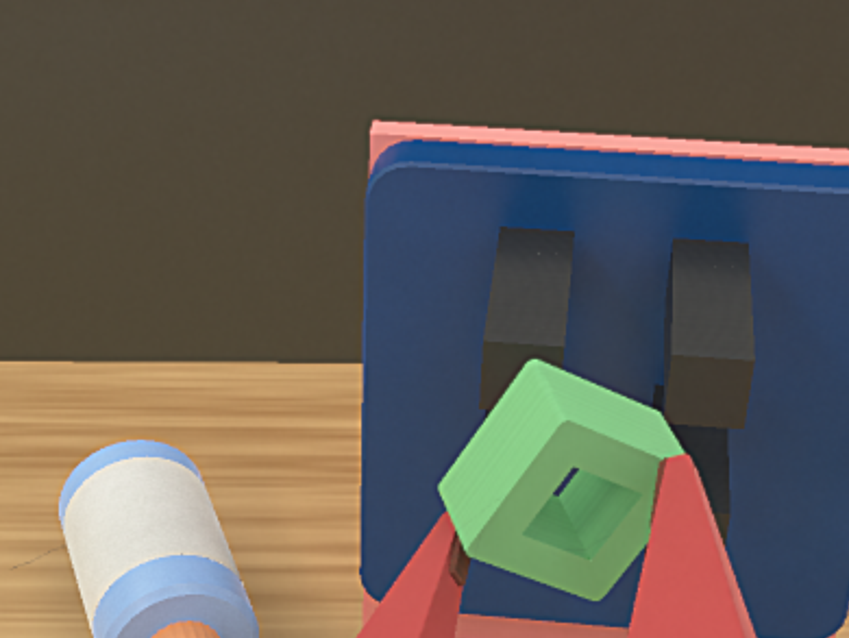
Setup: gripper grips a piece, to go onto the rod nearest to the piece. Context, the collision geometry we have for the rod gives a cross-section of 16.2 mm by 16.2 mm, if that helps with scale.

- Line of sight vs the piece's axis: 41°
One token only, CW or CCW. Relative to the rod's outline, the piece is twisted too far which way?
CW
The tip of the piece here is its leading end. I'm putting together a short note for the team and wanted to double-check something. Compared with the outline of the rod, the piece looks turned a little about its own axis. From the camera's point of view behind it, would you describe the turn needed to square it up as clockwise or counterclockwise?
Counterclockwise
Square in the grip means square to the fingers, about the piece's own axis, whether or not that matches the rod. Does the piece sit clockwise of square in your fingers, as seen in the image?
No
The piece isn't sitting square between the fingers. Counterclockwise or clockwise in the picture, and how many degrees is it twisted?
Counterclockwise, 28°
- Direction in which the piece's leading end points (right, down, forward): [-0.22, -0.64, 0.73]
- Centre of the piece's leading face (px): (549, 451)
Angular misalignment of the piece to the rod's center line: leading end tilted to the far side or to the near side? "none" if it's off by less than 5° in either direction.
none
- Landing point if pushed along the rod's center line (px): (556, 374)
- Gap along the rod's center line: 27.5 mm
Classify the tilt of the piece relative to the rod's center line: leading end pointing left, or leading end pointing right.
Left
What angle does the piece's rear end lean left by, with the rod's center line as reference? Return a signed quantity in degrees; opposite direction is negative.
-21
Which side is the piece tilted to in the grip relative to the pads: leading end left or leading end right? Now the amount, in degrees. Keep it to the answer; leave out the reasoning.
25° left
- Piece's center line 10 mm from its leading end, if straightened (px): (546, 481)
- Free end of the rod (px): (521, 378)
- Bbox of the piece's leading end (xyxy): [434, 356, 664, 538]
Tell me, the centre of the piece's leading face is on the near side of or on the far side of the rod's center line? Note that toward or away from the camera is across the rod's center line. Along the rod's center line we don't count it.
Near side
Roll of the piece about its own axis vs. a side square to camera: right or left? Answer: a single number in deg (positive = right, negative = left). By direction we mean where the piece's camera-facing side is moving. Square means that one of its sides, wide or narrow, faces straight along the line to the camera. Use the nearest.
-33
